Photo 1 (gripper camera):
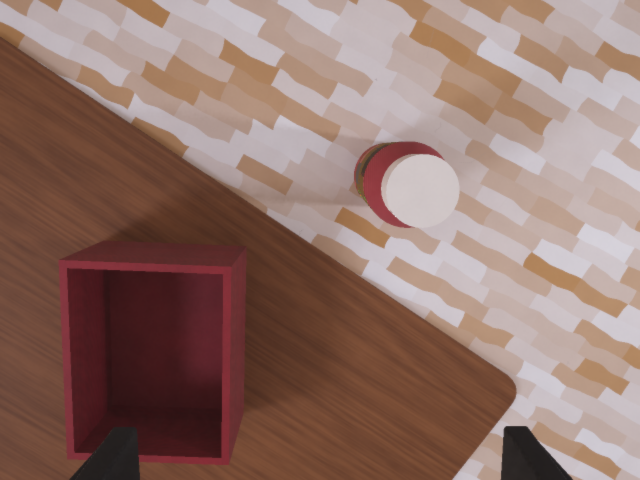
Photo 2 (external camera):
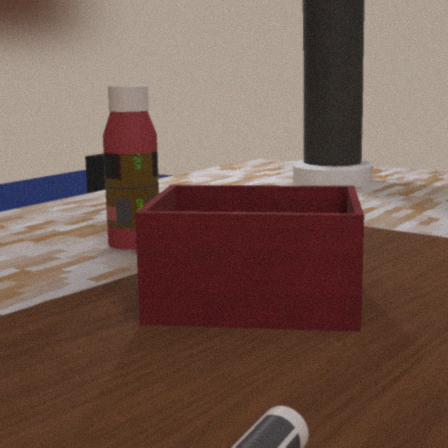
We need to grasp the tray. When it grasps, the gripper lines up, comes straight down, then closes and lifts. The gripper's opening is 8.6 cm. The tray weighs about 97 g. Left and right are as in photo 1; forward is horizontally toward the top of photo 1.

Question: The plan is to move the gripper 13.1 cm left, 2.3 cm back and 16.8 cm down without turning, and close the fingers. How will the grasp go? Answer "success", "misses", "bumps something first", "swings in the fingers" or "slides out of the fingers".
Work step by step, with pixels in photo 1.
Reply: Open fingertips: (5, 328) and (160, 327)
Their height above the table: 3.4 cm
Way in: clear.
The fingers overlap it by 2.3 cm from their tips.
Width at the pads: 0.4 cm
Once gripped, the pads press on it head-on.
Weight: about 97 g
Center of mass: (165, 342), 4.2 cm horizontally from the middle of where it's gripped
The pads can hold that.
Answer: success

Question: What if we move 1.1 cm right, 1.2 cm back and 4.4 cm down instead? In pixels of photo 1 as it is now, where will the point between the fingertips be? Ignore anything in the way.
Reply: (355, 420)

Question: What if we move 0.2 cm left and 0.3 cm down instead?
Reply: (312, 458)

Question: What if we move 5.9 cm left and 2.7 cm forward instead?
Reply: (62, 360)

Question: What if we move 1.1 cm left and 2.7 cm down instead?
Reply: (280, 412)

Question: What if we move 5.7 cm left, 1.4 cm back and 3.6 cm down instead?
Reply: (135, 439)
